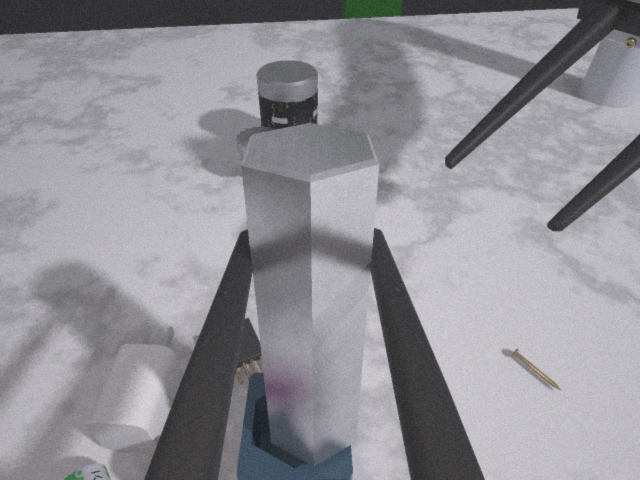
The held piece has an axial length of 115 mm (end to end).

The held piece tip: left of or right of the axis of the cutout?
Right

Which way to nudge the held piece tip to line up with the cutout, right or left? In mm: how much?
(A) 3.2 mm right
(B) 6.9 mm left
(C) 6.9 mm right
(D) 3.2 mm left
B

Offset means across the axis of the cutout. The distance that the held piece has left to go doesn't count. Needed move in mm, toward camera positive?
-2.4 mm

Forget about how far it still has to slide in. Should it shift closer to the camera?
No

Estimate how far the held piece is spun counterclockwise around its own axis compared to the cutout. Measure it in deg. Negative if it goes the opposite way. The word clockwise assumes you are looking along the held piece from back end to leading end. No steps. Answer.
0

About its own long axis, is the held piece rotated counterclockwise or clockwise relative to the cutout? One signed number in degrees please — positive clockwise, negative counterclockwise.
0

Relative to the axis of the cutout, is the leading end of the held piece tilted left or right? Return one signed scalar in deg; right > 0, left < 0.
0

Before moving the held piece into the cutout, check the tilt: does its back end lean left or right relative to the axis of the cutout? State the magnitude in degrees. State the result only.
0°

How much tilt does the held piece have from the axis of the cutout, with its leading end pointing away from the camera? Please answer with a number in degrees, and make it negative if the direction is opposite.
0
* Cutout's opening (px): [296, 419]
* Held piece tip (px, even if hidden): [313, 422]
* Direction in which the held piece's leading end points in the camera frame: [0.00, 0.83, 0.56]
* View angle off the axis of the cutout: 34°
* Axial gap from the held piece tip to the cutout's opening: 1.4 mm
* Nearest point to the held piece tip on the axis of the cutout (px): [296, 417]
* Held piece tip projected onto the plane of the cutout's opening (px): [313, 424]
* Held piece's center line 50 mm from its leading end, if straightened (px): [312, 333]
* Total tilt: 0°
